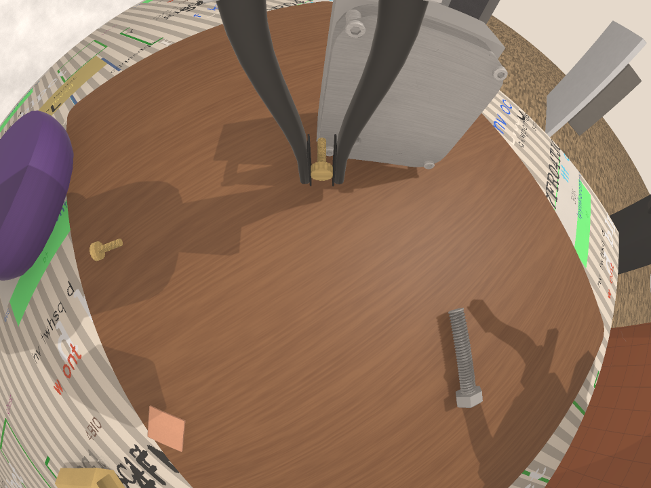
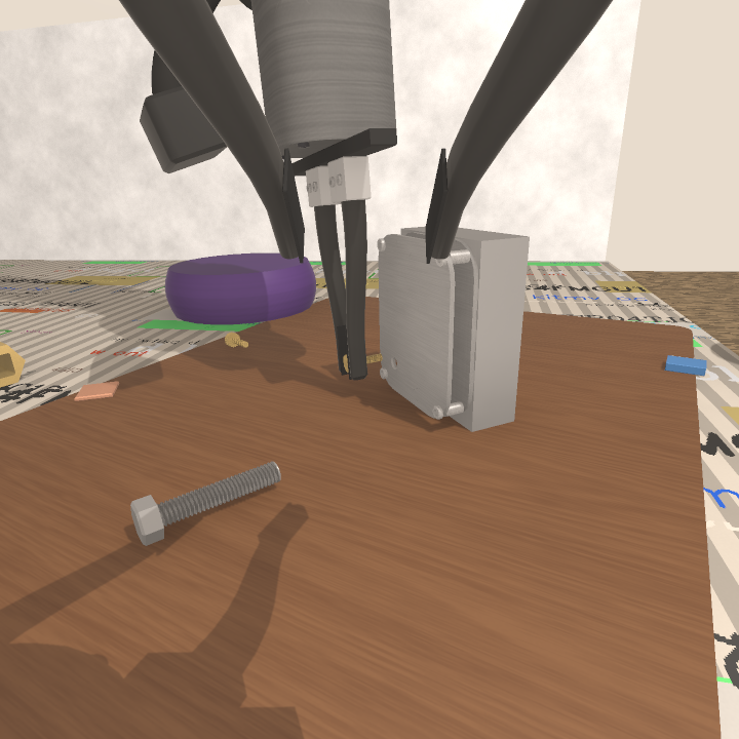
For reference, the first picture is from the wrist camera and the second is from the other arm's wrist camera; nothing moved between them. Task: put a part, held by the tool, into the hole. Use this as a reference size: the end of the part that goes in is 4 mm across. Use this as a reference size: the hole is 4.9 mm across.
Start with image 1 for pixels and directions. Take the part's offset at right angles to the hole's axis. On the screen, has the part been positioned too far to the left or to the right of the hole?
It has been positioned too far to the left.
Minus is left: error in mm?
-14.7 mm
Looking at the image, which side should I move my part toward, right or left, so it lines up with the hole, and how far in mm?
Right, 14.7 mm
